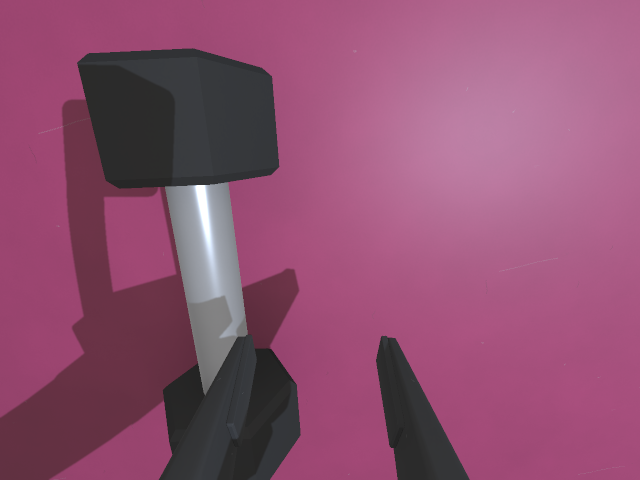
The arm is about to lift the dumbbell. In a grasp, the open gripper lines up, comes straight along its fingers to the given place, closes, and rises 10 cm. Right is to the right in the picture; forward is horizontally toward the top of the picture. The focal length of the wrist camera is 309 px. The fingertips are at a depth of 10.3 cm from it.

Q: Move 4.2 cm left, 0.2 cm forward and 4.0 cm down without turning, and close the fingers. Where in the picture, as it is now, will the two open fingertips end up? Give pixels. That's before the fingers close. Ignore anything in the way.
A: [179, 288] and [270, 288]

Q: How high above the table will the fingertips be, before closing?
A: 2.8 cm

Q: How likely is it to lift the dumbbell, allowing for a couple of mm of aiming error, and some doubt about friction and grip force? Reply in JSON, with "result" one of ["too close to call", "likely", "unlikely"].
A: {"result": "too close to call"}
